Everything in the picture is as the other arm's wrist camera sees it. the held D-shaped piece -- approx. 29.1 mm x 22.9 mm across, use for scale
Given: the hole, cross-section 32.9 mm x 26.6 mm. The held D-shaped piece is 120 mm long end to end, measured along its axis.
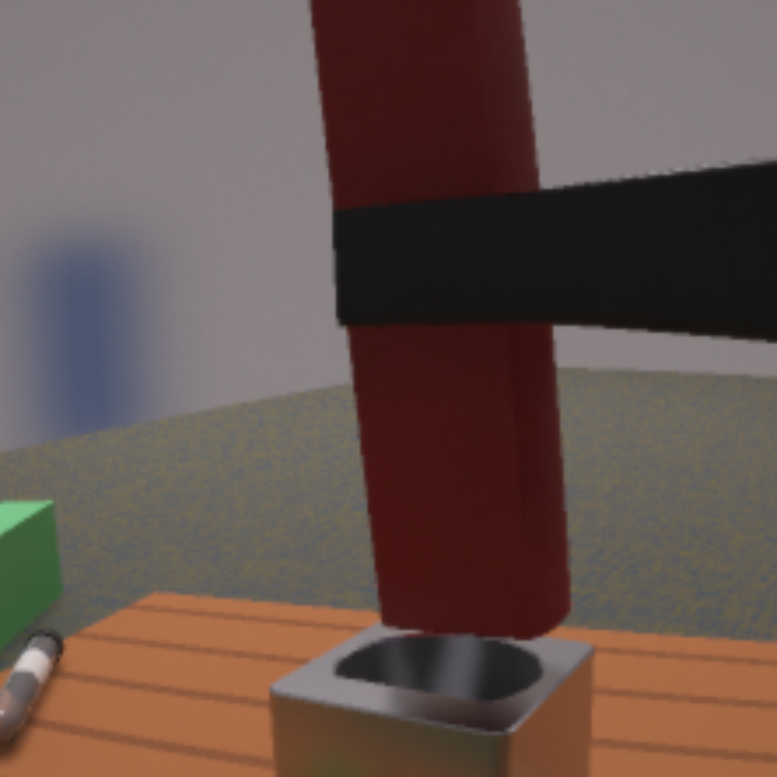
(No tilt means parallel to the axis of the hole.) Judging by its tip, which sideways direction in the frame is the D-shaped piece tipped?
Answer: Right
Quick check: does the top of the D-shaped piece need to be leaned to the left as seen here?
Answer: No.
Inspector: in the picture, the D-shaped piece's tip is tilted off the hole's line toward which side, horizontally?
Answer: Right
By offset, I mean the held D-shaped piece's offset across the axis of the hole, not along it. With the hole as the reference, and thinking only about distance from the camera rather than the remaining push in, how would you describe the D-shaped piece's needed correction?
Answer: Further from the camera
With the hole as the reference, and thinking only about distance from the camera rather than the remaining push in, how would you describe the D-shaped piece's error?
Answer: Closer to the camera than the target
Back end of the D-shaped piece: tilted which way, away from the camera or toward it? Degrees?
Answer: Toward the camera, 3°
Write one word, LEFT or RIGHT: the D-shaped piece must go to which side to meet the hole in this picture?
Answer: LEFT
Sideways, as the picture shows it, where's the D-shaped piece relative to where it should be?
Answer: Too far right
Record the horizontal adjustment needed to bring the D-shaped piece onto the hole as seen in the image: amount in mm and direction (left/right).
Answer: 6.0 mm left
